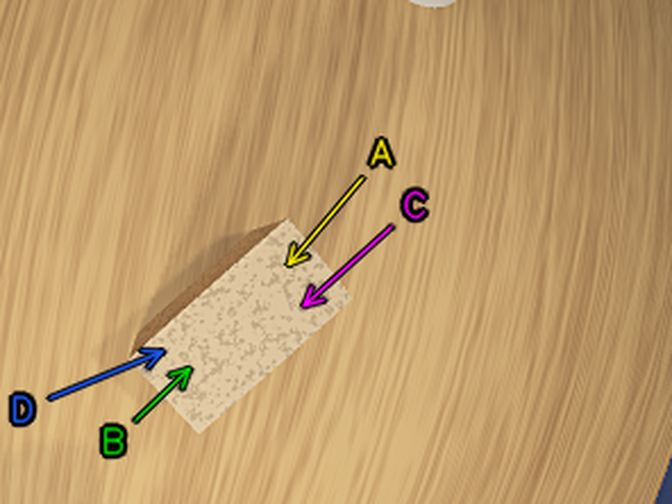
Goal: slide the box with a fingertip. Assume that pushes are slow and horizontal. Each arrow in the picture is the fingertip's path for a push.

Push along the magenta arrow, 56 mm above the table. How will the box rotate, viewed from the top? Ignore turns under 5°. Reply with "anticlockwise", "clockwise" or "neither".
clockwise
